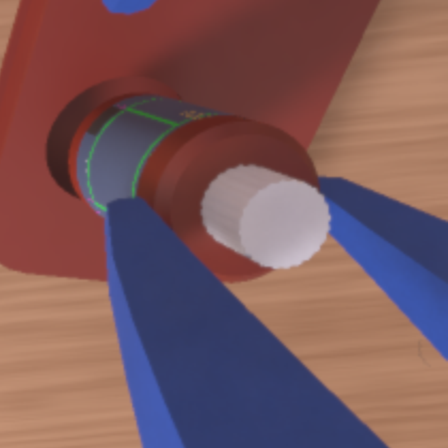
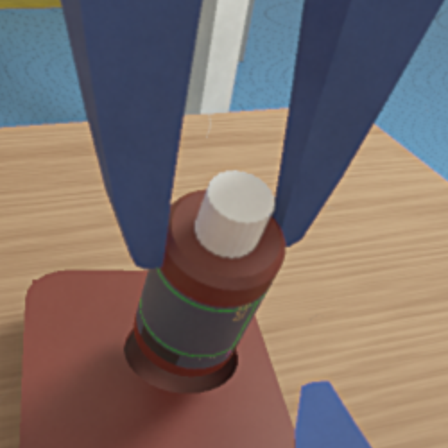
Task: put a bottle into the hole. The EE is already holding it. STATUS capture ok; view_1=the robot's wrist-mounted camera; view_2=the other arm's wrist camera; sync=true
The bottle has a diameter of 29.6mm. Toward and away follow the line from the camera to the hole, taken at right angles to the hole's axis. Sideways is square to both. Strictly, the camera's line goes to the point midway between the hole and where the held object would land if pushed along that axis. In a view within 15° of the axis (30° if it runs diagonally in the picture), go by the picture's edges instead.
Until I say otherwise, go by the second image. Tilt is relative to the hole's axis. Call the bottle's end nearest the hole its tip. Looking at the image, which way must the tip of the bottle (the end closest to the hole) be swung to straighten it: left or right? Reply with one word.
right

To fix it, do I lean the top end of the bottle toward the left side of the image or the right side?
Left side

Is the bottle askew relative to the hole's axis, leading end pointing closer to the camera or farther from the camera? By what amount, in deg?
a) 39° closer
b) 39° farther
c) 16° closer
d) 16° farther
d

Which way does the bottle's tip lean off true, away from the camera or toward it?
Away

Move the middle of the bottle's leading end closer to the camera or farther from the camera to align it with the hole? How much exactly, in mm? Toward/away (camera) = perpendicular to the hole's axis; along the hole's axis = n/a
0 mm

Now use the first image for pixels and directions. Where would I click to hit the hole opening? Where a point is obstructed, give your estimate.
(117, 142)

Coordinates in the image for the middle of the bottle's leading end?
(130, 156)

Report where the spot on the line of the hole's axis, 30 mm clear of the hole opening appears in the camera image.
(173, 211)

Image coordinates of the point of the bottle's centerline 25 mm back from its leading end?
(184, 180)

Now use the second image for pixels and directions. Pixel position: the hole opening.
(181, 351)

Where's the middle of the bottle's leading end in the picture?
(183, 333)

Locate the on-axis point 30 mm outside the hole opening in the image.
(195, 268)

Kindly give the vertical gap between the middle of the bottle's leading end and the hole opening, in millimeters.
7

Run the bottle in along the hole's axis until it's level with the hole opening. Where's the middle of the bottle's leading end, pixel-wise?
(180, 352)

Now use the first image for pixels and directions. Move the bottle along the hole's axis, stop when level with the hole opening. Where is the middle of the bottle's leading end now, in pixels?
(118, 141)

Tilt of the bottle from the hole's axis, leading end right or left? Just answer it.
Left

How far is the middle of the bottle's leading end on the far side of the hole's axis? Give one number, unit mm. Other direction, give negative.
0
